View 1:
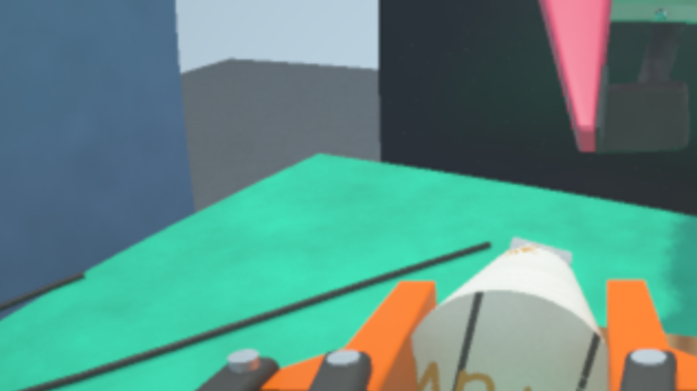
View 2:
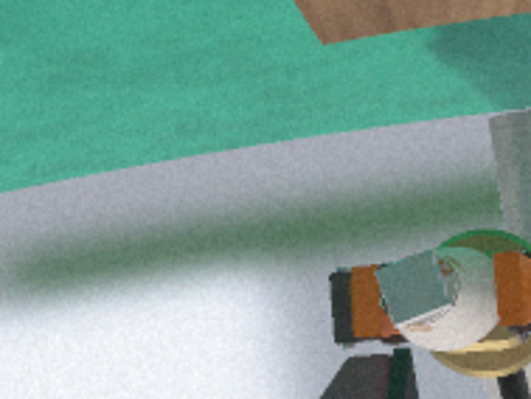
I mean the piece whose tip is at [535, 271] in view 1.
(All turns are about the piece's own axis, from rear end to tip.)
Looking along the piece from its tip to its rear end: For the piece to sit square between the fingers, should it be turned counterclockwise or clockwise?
clockwise
